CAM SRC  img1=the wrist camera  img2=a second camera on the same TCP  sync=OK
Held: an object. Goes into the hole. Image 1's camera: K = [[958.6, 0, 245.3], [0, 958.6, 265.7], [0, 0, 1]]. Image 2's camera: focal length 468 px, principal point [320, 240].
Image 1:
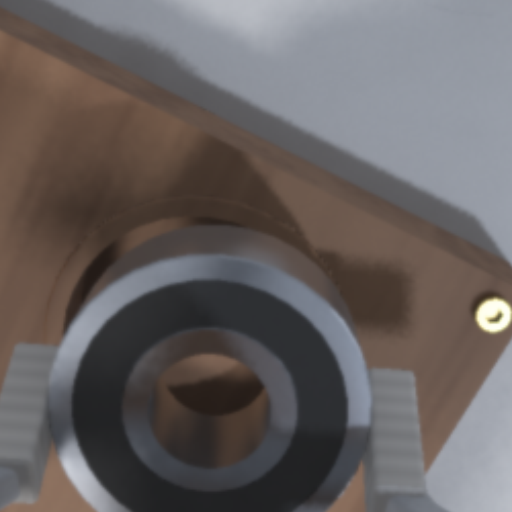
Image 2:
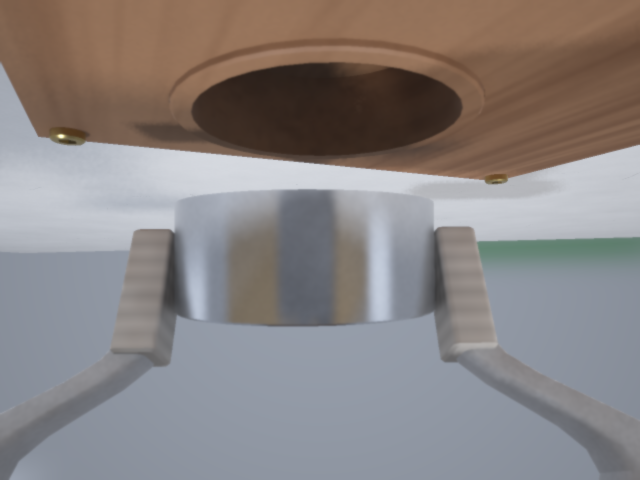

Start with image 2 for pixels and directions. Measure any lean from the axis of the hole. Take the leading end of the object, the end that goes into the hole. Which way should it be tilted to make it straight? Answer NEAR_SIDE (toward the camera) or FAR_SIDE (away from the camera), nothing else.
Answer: FAR_SIDE

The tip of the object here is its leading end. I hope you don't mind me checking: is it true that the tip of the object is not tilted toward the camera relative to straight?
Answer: No

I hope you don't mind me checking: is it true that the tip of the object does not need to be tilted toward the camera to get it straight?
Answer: Yes

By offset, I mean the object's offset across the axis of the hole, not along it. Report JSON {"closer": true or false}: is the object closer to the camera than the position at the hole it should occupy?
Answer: {"closer": false}

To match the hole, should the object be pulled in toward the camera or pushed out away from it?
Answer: Pulled in

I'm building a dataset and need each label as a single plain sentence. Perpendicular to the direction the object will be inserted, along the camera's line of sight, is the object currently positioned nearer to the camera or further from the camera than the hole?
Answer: It is positioned further from the camera.

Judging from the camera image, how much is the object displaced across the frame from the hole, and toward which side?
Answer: 3.8 mm toward the left

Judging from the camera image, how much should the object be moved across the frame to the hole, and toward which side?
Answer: 3.8 mm toward the right

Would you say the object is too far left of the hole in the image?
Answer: Yes
